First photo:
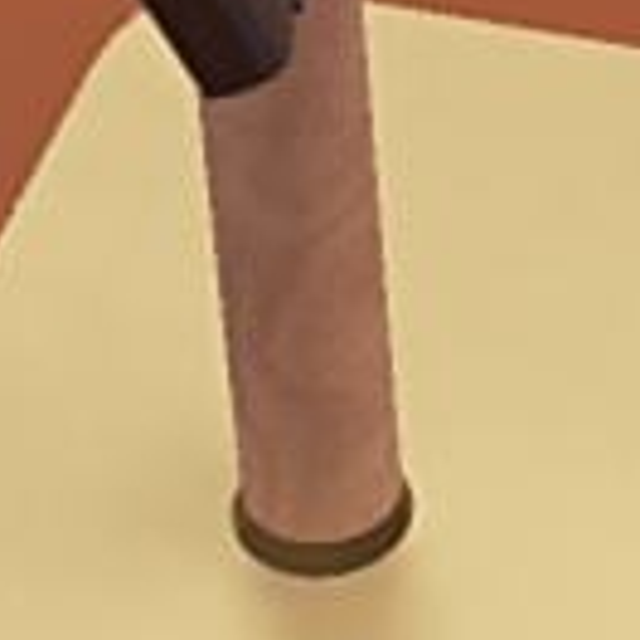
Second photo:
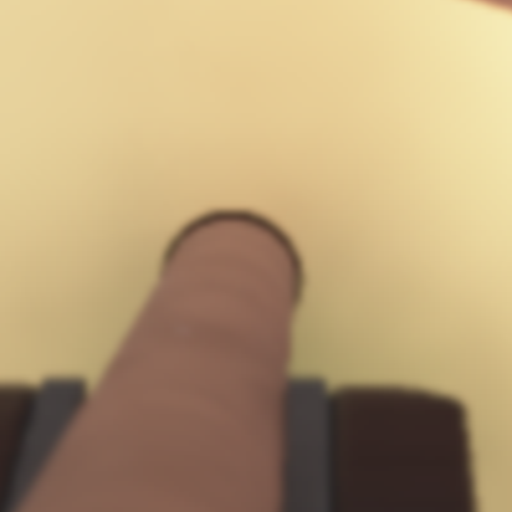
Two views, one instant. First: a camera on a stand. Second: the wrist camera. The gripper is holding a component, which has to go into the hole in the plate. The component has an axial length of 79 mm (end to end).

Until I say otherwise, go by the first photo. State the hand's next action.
It's lined up and straight, so push it straight in.
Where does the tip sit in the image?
(321, 482)
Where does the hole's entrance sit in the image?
(322, 509)
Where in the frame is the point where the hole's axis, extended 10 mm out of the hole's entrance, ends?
(311, 398)
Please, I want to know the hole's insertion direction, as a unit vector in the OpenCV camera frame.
[0.06, 0.79, 0.62]
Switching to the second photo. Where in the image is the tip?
(231, 282)
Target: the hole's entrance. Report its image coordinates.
(232, 279)
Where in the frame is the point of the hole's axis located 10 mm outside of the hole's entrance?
(224, 300)
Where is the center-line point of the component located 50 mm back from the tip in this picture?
(180, 445)
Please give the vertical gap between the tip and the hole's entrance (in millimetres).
3 mm
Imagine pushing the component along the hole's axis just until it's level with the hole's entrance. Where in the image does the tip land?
(233, 277)
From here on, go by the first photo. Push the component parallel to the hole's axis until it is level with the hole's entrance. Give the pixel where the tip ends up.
(324, 510)
